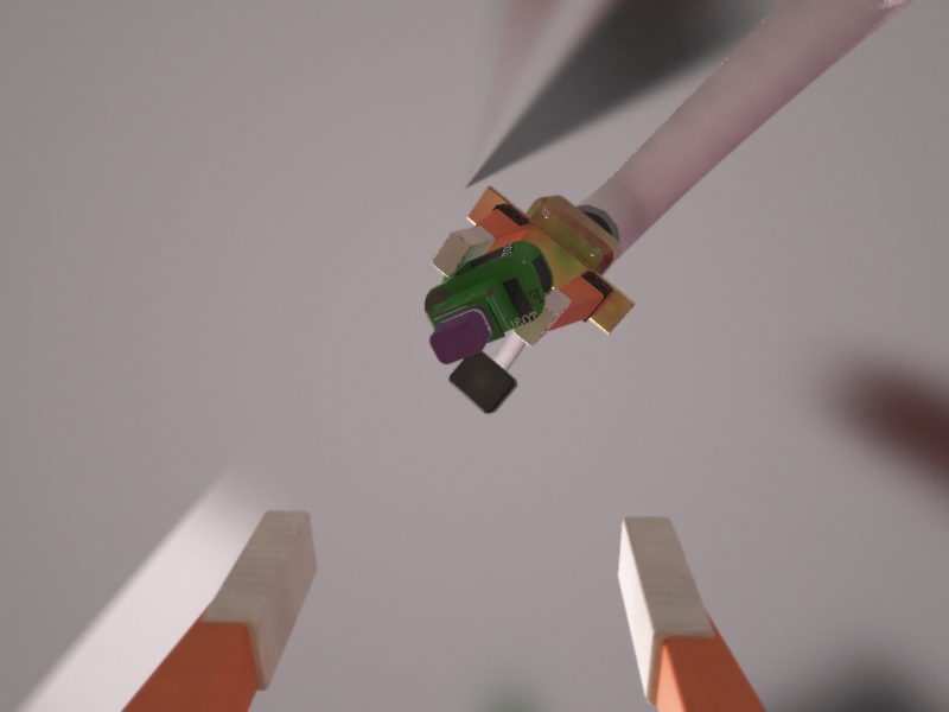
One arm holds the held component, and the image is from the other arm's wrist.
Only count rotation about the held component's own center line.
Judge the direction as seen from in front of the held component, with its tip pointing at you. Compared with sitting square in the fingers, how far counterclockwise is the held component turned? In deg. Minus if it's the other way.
-30
